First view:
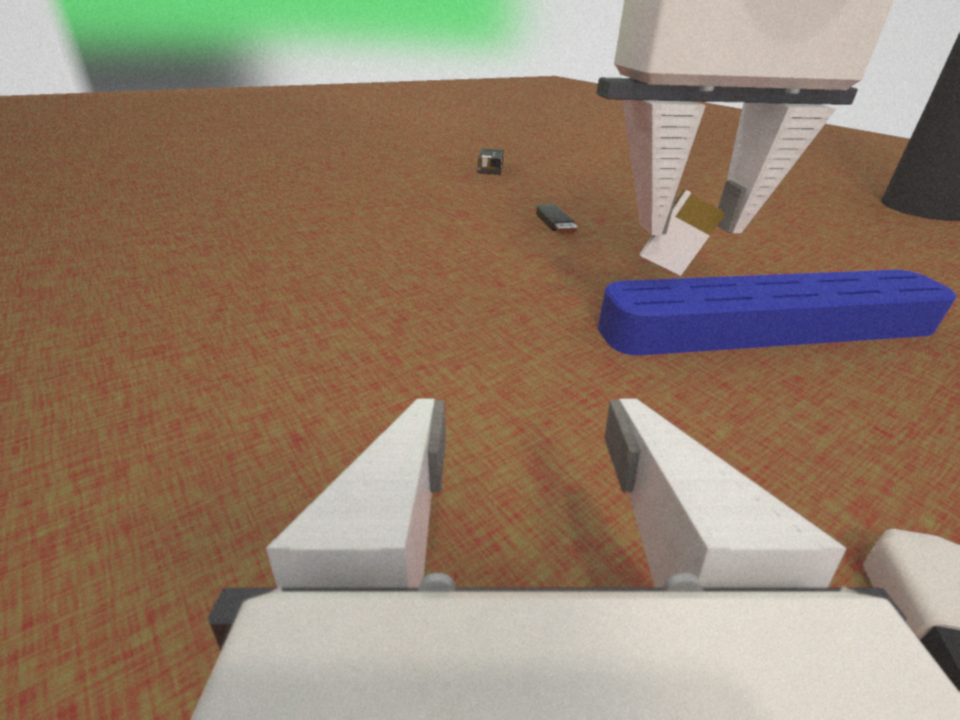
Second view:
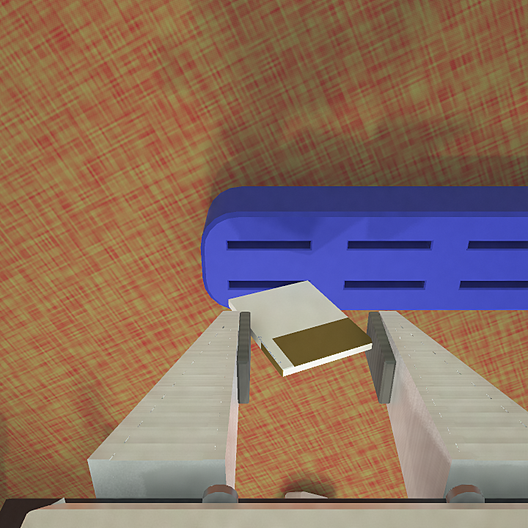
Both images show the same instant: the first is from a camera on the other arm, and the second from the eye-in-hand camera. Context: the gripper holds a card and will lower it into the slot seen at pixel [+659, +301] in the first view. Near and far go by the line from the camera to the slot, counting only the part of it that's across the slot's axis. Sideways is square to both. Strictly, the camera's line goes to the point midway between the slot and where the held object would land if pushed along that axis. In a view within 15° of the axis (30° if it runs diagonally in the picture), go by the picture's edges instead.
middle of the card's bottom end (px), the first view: (660, 265)
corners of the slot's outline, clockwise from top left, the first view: (632, 301), (682, 299), (685, 302), (635, 304)
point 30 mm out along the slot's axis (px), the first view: (675, 239)
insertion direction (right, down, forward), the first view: [-0.04, 0.83, 0.56]
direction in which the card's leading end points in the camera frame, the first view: [-0.45, 0.78, 0.42]
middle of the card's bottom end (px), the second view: (269, 292)
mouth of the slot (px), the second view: (268, 285)
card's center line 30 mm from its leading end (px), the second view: (325, 353)
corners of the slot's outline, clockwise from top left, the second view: (228, 281), (309, 281), (308, 288), (229, 288)
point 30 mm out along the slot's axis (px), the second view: (269, 345)
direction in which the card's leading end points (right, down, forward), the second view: [-0.42, -0.42, 0.80]
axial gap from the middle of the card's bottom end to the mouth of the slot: 15.0 mm
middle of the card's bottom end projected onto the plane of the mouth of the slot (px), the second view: (268, 266)
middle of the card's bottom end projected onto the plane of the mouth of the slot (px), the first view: (652, 295)
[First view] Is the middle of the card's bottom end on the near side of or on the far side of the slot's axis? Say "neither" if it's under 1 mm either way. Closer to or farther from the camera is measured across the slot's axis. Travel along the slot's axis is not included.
far side
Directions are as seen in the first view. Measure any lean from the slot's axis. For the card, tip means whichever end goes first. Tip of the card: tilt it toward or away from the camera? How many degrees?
Away, 14°
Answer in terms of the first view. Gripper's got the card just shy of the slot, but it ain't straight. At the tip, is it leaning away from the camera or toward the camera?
Toward
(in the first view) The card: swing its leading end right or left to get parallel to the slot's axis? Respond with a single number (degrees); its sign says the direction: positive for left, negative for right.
-21
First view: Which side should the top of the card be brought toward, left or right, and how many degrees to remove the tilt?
Left, 21°
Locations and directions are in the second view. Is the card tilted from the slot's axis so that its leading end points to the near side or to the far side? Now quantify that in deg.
0 degrees
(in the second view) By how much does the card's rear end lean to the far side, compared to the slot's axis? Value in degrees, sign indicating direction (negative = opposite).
0
